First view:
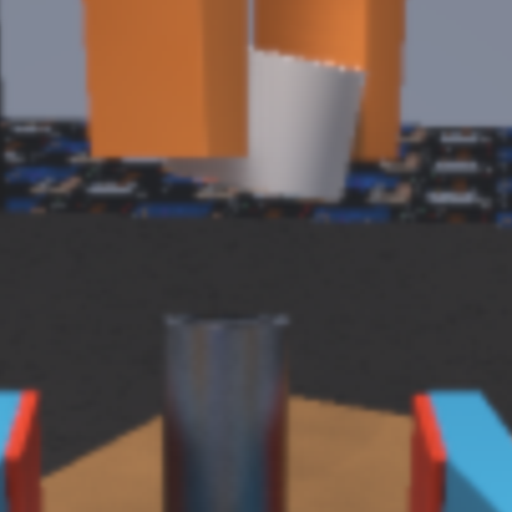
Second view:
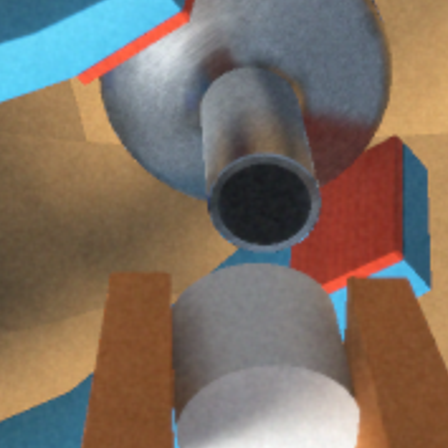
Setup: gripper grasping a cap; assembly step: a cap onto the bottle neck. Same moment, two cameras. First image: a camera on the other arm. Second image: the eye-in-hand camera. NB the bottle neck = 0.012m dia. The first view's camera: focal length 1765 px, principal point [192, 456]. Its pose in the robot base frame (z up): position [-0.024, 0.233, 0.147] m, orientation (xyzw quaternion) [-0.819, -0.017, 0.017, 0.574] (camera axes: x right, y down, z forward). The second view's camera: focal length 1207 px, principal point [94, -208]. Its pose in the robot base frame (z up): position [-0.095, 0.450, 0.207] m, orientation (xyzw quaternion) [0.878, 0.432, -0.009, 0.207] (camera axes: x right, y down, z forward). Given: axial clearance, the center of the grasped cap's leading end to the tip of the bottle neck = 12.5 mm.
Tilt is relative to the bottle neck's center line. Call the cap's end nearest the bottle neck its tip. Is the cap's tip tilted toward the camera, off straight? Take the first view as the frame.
No.
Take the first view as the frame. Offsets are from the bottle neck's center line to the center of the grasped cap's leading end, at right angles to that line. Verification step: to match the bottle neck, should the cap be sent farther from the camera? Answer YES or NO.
YES
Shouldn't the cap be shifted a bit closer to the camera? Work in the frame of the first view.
No
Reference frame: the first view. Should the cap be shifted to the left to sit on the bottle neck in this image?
Yes
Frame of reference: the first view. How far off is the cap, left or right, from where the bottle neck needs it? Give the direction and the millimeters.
2 mm right
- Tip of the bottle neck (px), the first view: [225, 318]
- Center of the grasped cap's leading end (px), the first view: [251, 184]
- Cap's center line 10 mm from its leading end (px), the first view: [272, 72]
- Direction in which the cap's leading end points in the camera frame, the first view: [-0.18, 0.96, 0.23]
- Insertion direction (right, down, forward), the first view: [0.00, 0.99, 0.16]
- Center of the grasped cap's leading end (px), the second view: [251, 323]
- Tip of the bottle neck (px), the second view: [264, 204]
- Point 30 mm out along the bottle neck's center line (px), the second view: [296, 416]
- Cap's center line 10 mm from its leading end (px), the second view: [266, 415]
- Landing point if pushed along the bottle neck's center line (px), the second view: [242, 244]
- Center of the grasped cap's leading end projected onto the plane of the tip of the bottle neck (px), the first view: [250, 323]
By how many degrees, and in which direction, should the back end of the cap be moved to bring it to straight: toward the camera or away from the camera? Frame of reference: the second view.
11°, toward the camera
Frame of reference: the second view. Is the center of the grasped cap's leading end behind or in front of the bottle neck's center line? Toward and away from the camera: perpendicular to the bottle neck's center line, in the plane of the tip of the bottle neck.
Behind
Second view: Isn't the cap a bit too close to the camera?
No
